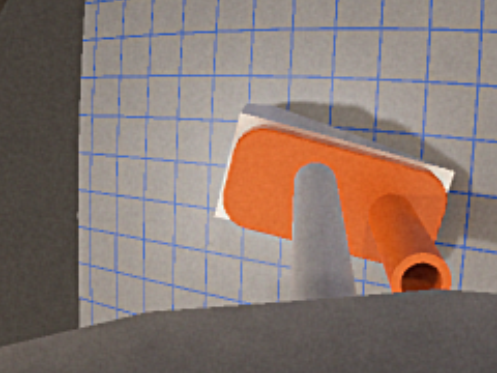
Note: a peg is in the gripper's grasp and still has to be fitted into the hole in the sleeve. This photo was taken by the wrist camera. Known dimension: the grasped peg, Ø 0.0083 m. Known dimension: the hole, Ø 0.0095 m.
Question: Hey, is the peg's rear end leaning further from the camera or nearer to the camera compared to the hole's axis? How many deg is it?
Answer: Further, 2°
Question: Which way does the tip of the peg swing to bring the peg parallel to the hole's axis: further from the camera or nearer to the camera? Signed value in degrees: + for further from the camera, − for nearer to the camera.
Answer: +2
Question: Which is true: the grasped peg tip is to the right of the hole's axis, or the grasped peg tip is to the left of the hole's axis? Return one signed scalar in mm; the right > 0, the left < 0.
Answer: -14.4
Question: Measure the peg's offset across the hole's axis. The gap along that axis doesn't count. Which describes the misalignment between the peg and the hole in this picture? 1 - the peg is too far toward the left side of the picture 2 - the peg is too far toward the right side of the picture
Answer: 1
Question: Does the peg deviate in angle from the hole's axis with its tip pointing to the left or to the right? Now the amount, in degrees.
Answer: Right, 1°
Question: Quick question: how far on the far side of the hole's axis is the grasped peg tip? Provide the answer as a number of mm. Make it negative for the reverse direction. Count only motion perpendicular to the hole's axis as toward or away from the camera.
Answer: -31.5
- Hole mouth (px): (421, 282)
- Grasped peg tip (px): (315, 183)
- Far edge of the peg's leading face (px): (322, 202)
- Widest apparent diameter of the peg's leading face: 43 px
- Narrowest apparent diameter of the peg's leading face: 41 px
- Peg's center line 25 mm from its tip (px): (318, 225)
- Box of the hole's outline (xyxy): [400, 262, 442, 302]
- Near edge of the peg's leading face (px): (308, 163)
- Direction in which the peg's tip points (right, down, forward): [0.00, -0.37, 0.93]
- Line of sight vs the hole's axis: 24°
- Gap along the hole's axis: 10.6 mm
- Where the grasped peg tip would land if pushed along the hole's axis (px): (314, 171)
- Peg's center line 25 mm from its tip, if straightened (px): (318, 219)
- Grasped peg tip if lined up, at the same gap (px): (429, 301)
